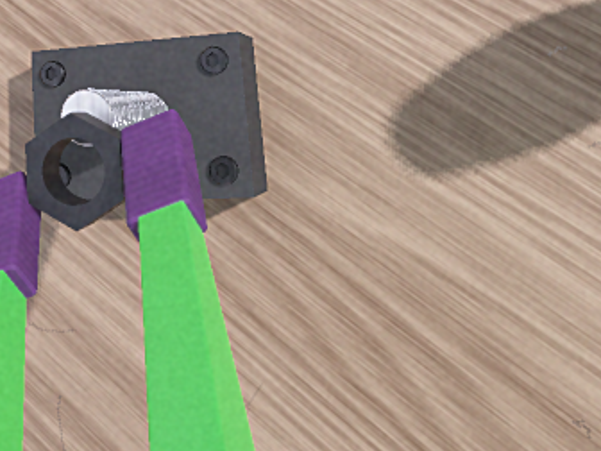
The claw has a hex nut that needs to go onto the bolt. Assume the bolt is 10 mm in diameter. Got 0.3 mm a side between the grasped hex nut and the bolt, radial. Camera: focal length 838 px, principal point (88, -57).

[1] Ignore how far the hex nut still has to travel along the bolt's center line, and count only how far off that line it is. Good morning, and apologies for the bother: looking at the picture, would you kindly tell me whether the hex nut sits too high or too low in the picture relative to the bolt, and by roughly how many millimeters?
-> Too low, by 8 mm
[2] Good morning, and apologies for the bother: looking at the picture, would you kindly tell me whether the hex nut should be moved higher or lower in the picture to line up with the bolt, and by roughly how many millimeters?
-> Higher, by 8 mm
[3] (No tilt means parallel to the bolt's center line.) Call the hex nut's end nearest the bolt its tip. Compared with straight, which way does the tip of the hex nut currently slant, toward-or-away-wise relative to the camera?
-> Away from the camera
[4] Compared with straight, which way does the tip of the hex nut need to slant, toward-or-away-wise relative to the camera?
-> Toward the camera
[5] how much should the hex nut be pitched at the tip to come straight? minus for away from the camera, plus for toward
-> +4.2°
